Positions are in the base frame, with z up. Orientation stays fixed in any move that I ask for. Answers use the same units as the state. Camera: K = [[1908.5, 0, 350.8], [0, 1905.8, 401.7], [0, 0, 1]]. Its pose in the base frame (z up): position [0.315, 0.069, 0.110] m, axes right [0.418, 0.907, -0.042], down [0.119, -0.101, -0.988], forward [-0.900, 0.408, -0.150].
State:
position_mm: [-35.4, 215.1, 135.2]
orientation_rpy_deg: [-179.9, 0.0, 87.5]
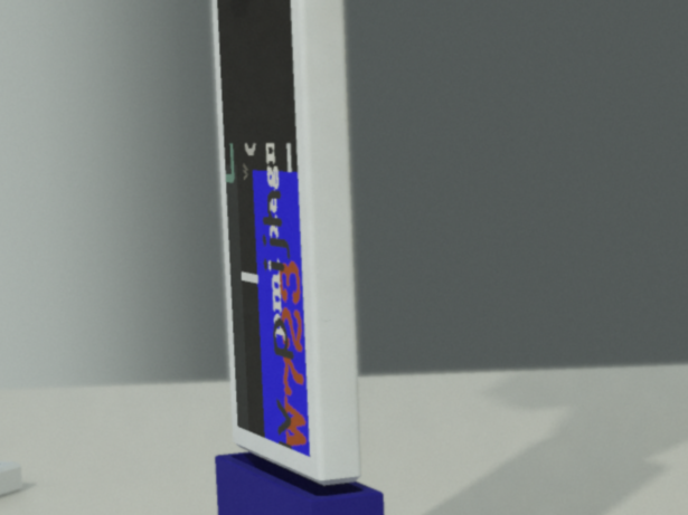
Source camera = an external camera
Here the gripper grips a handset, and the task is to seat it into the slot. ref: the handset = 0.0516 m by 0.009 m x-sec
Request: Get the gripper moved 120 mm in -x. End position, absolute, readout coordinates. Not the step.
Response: [-155.4, 215.1, 135.2]

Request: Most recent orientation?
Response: [-179.9, 0.0, 87.5]
